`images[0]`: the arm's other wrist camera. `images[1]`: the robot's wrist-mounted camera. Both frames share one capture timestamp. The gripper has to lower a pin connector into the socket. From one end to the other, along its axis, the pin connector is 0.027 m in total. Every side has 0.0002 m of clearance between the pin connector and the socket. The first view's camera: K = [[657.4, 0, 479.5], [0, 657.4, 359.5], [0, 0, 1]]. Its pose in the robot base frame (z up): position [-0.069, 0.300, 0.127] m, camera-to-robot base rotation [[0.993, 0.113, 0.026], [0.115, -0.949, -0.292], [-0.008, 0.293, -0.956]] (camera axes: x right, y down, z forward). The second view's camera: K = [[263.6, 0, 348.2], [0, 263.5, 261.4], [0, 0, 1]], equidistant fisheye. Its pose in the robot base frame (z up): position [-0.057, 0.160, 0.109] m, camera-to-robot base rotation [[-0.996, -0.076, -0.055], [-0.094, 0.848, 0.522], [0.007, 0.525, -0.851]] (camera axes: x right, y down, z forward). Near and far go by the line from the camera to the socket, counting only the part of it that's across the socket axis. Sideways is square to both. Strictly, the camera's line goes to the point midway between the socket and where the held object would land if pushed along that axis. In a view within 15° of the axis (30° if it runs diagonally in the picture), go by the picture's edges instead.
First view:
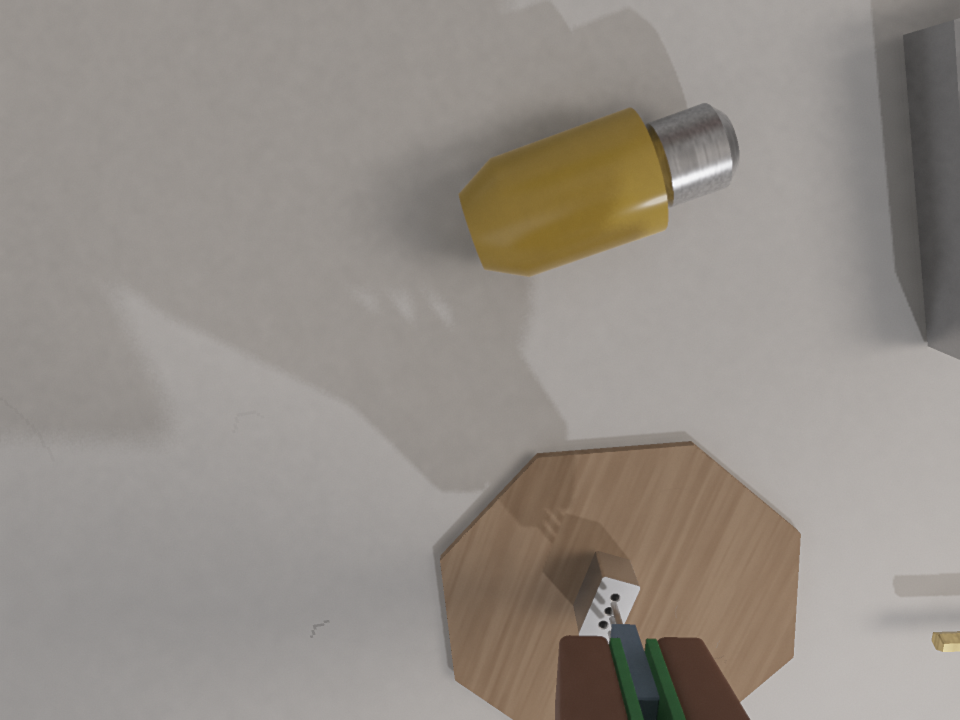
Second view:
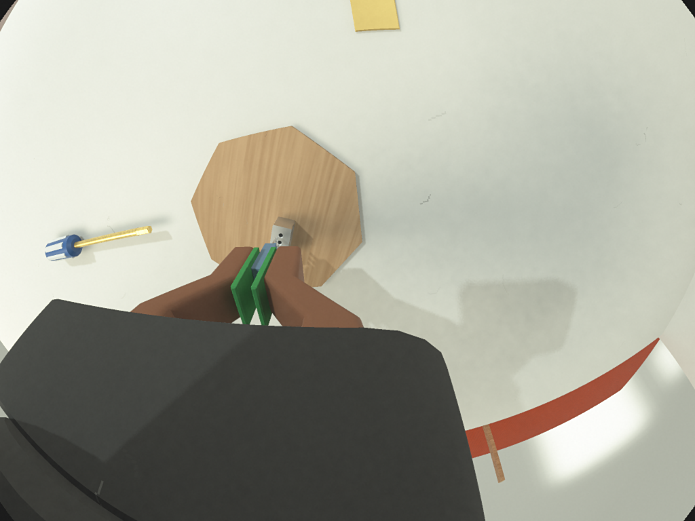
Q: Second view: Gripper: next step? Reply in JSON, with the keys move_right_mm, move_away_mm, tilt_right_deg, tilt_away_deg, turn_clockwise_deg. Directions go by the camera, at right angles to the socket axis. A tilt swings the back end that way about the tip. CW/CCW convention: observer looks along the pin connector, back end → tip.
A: {"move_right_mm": 0.1, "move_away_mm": -0.2, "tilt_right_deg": 0, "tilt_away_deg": 0, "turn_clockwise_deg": 16}
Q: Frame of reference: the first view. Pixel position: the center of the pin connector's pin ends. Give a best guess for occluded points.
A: (612, 618)
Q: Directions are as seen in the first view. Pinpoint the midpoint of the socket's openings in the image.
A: (609, 611)
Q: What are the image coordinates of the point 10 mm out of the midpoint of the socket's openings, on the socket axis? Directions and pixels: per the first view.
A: (618, 645)
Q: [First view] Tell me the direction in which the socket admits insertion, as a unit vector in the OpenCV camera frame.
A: [0.01, -0.29, 0.96]
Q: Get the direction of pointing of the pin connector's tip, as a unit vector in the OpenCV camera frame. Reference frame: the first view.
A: [0.00, -0.30, 0.96]
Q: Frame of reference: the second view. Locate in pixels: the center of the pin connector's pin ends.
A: (277, 245)
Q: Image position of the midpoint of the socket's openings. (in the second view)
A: (279, 242)
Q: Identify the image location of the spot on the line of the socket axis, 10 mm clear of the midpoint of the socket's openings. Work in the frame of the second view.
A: (274, 254)
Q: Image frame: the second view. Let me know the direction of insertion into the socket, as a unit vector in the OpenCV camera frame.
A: [-0.01, -0.53, 0.85]
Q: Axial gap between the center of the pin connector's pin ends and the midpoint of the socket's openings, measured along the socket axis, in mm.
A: 2.4 mm
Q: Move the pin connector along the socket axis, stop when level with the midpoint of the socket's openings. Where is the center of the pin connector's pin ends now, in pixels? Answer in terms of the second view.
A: (279, 243)
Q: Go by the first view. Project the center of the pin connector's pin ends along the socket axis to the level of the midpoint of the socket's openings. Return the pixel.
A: (610, 611)
